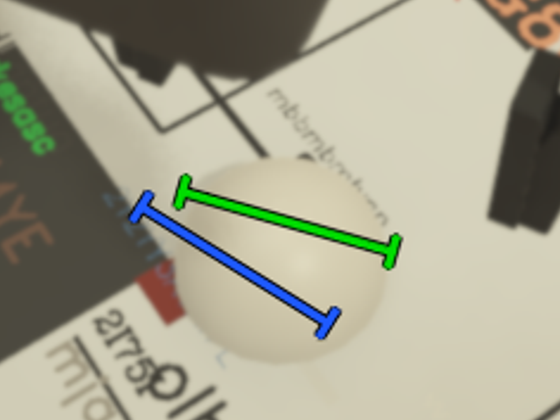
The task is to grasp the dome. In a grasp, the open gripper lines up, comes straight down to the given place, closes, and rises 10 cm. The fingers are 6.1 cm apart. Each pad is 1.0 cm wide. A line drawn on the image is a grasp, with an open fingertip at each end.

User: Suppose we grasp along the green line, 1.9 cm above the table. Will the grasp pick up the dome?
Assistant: No
